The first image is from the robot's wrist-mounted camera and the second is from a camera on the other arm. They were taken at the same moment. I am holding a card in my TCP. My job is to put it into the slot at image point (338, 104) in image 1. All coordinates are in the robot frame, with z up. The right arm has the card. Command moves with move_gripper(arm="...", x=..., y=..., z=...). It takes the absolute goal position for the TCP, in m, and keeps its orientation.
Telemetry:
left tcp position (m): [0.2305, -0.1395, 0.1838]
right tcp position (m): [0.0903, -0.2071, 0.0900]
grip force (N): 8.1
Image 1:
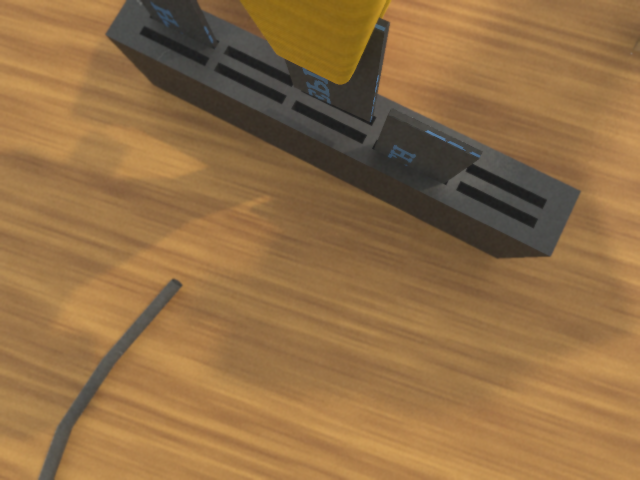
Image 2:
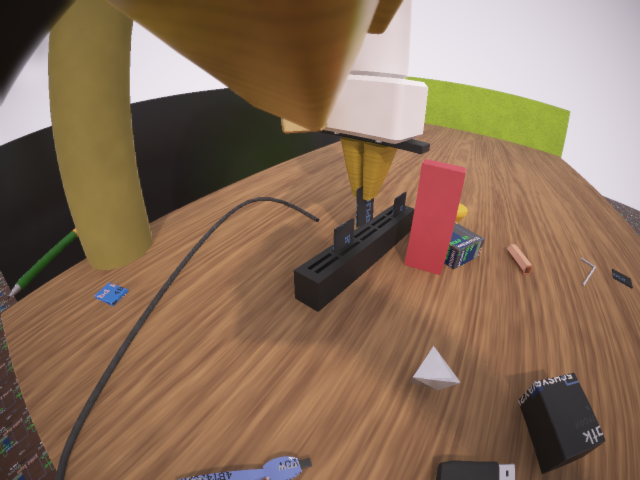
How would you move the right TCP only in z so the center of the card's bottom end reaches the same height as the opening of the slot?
move_gripper(arm="right", x=0.0903, y=-0.2071, z=0.0807)

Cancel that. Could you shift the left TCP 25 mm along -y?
move_gripper(arm="left", x=0.2305, y=-0.1645, z=0.1838)
